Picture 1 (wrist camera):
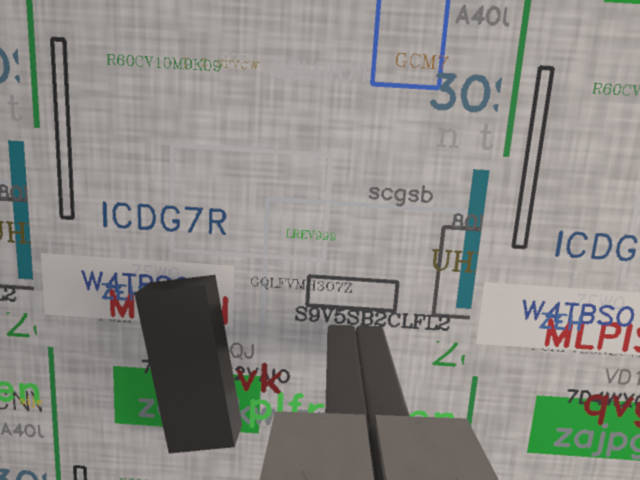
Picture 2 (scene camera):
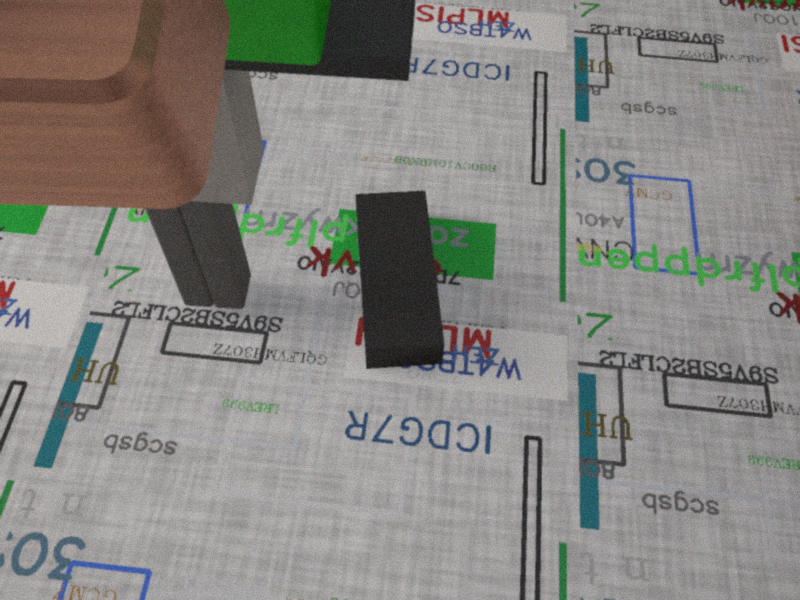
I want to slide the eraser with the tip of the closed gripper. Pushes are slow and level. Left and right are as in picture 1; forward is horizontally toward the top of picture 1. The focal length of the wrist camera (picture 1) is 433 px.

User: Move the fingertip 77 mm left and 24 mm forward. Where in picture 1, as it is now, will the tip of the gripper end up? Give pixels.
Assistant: [130, 275]

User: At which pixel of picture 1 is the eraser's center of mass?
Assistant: [192, 363]

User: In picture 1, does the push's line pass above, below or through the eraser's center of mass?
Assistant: Above it

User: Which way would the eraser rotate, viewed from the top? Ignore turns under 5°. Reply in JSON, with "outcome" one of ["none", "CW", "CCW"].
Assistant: {"outcome": "CCW"}
